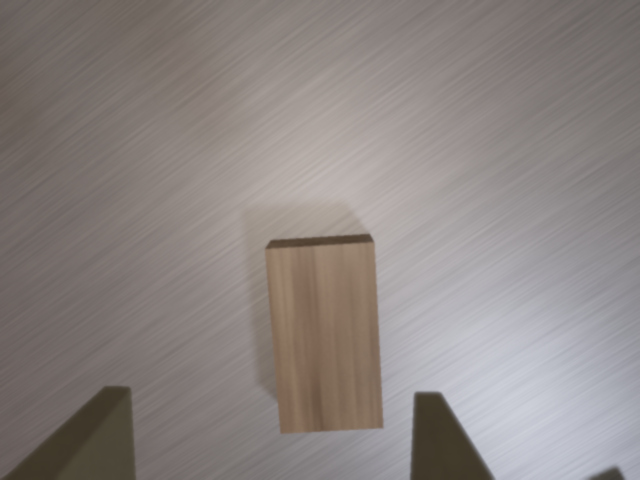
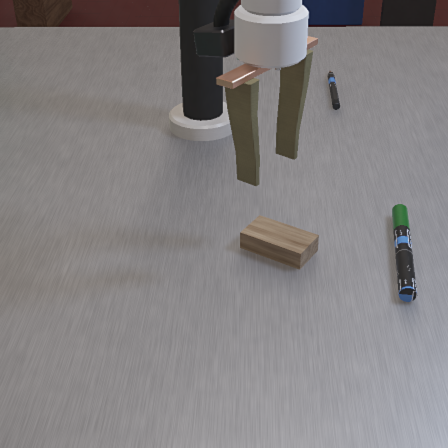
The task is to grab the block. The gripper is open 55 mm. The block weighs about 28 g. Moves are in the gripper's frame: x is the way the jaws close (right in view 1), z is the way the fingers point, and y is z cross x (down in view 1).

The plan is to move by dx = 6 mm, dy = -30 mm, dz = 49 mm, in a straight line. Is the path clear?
Yes.

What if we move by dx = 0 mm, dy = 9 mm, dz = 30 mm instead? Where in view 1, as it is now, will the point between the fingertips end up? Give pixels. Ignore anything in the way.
[285, 408]

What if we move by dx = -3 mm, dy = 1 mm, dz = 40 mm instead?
[275, 362]

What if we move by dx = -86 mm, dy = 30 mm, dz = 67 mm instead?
[41, 407]

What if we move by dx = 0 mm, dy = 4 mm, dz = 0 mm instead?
[272, 457]
